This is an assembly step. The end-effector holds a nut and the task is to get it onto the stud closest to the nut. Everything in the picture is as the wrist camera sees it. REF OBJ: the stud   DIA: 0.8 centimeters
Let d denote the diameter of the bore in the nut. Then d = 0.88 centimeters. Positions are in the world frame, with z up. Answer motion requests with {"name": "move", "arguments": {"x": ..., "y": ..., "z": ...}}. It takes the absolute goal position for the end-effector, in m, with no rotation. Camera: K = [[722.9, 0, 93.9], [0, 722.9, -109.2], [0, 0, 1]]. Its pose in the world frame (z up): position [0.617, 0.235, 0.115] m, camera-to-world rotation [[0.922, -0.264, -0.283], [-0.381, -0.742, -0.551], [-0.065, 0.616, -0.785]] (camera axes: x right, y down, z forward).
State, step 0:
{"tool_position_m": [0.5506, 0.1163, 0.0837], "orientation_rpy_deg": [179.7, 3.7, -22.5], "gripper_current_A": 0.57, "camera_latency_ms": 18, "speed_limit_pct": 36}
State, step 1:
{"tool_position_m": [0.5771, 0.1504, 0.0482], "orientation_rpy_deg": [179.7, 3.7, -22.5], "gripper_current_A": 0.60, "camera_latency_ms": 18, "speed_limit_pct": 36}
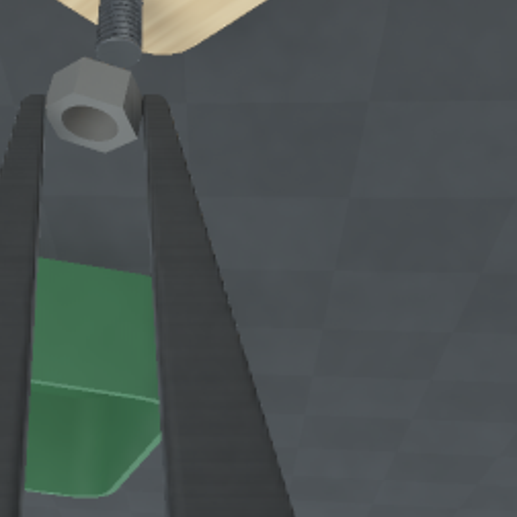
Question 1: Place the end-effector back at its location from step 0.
{"name": "move", "arguments": {"x": 0.5506, "y": 0.1163, "z": 0.0837}}
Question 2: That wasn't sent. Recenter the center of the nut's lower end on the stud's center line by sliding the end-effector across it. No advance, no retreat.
{"name": "move", "arguments": {"x": 0.5793, "y": 0.1487, "z": 0.0482}}
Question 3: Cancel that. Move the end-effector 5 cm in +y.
{"name": "move", "arguments": {"x": 0.5771, "y": 0.2004, "z": 0.0482}}
